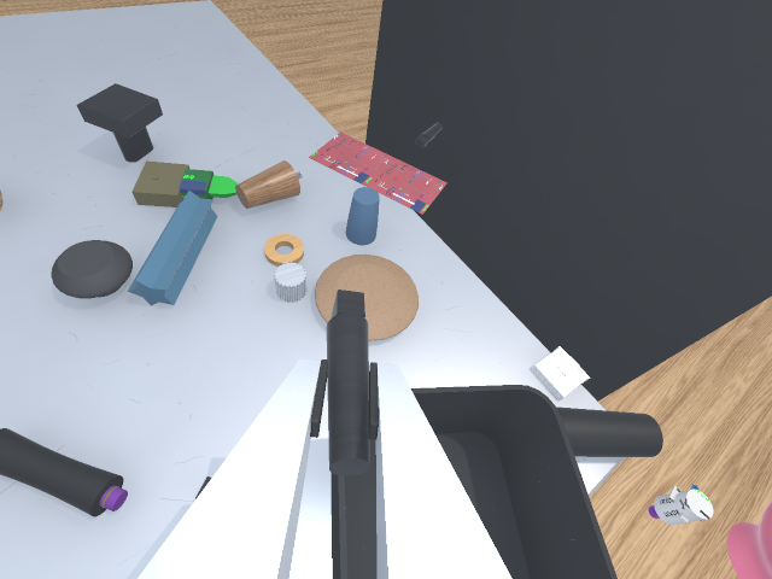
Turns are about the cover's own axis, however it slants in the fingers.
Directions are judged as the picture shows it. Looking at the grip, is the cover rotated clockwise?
yes
